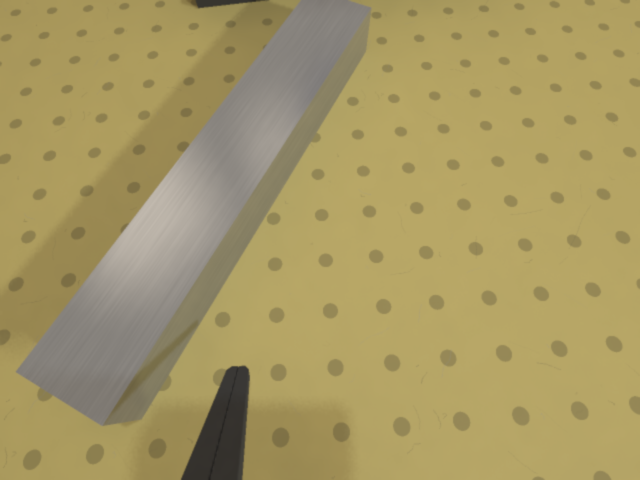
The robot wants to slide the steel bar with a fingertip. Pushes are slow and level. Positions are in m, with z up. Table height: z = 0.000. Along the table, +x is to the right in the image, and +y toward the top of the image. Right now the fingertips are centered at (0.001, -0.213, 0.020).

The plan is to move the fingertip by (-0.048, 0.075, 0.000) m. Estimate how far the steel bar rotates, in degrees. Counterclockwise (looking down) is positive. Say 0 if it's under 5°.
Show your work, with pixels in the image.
The push goes from (239, 369) to (142, 183).
In the image, it goes mostly up.
The center of mass is at (240, 166). Projected to the push's height, it's at (237, 157).
The push's line passes left of the center of mass.
Pushing up, left of the center of mass, turns it clockwise.
Answer: -25

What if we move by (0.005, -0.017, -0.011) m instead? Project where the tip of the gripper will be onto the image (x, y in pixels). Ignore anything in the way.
(256, 422)

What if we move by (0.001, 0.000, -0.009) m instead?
(247, 370)
